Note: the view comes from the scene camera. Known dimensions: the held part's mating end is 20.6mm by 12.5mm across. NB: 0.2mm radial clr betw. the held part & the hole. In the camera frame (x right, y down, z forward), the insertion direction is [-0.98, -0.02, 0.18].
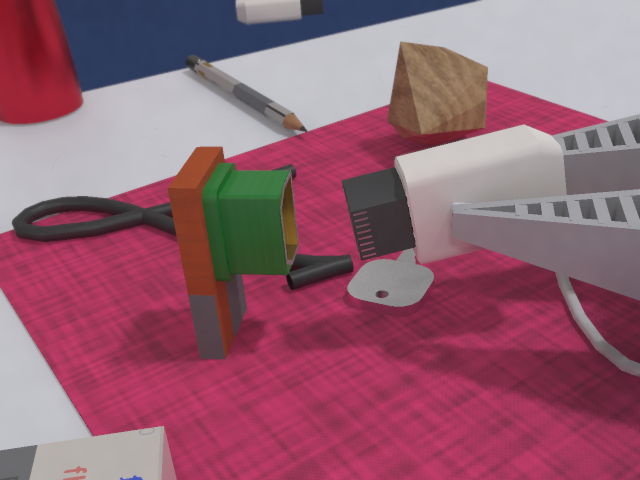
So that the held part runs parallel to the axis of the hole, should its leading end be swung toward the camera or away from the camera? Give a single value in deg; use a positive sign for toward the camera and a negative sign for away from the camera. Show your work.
If it were straight, the held part would be seen about 82° from end-on
It's seen about 91° from end-on
Its back end leans 91 - 82 = 9° away from the camera, so its leading end points toward the camera
Final answer: -9

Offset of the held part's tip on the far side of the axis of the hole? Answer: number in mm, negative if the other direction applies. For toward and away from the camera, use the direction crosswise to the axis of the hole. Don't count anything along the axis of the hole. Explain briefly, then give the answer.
Leading end at (352, 225), hole at (289, 222)
Gap along the axis ≈ 16.5 mm
Pushed straight in, it lands at (290, 224)
Its miss has a component of 1.2 px away from the camera
Scale that way ≈ 0.83 px/mm
Offset = 1.2 / 0.83 = 1.4 mm
Final answer: 1.4

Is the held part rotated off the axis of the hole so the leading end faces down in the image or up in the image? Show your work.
Leading end at (352, 225)
50 mm back along its center line: (540, 178)
If it were straight, that would be at (552, 228)
The difference has a component of 50.9 px up in the image
At about 3.96 px/mm, that's 50.9 / 3.96 = 12.9 mm
Its back end leans asin(12.9 / 50) = 15° that way, so its leading end points down in the image
Final answer: Down
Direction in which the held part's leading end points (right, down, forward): [-0.97, 0.24, 0.02]
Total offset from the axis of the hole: 1.6 mm
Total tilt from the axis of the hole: 18 deg
